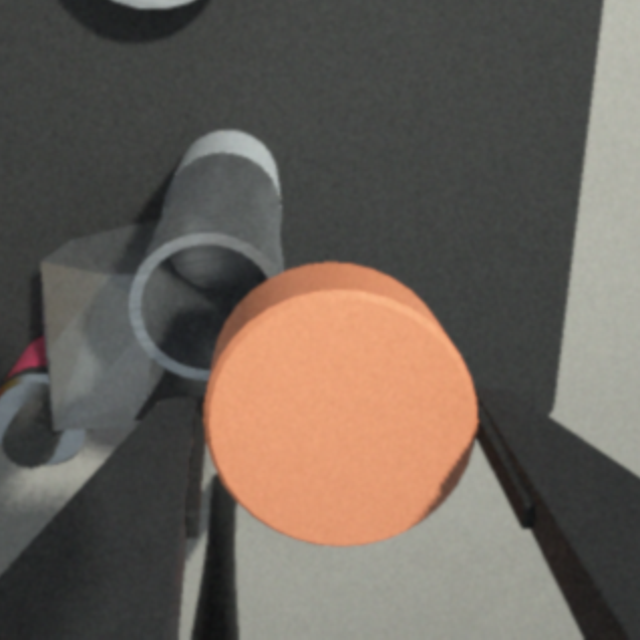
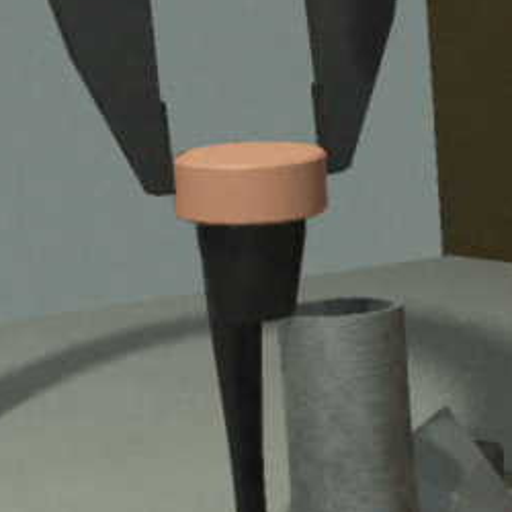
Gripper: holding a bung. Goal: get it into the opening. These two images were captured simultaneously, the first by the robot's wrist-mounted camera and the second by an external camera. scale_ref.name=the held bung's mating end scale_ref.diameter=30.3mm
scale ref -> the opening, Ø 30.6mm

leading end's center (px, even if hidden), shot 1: (318, 317)
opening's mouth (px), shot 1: (208, 308)
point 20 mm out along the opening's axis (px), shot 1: (201, 354)
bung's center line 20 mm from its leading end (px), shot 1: (326, 355)
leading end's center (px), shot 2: (253, 312)
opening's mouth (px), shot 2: (339, 307)
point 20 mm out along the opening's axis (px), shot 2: (334, 237)
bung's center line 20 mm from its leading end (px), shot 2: (251, 242)
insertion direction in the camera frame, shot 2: [0.10, 0.98, 0.15]
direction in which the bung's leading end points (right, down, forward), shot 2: [0.06, 0.97, 0.24]
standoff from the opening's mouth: 1.3 mm
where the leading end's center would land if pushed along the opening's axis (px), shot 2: (254, 316)
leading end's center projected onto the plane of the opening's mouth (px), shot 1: (317, 314)
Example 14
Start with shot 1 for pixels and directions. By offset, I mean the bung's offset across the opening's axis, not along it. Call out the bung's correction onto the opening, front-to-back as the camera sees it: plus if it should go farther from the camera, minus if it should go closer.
-2.2 mm
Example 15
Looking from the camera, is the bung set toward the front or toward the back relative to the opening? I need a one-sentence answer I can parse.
It is set toward the back.
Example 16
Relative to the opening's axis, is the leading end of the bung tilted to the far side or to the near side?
far side
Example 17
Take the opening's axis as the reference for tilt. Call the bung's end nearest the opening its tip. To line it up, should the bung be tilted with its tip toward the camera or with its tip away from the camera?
Tilt it 6° with its tip toward the camera.
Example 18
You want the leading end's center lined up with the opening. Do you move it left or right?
left
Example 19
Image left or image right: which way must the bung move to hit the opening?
Image left
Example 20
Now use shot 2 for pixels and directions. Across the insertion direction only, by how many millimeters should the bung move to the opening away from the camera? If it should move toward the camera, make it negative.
+5.1 mm
